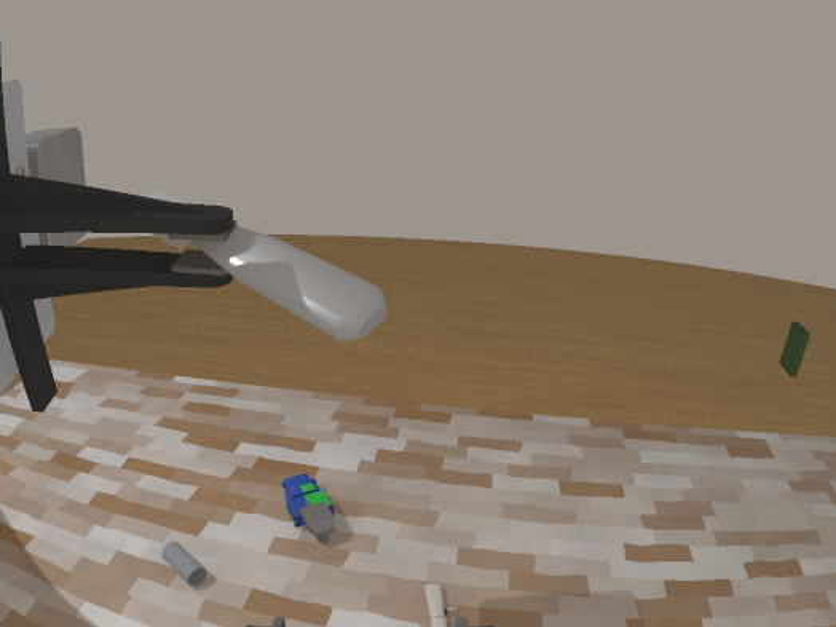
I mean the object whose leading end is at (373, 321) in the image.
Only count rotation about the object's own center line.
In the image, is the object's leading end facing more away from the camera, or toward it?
toward
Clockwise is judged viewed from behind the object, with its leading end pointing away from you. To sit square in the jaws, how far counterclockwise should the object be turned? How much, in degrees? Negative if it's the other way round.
+24
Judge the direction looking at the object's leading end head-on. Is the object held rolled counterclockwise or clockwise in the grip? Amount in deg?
counterclockwise, 24 degrees
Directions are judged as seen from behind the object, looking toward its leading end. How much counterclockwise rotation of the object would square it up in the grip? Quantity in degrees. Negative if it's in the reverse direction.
+24
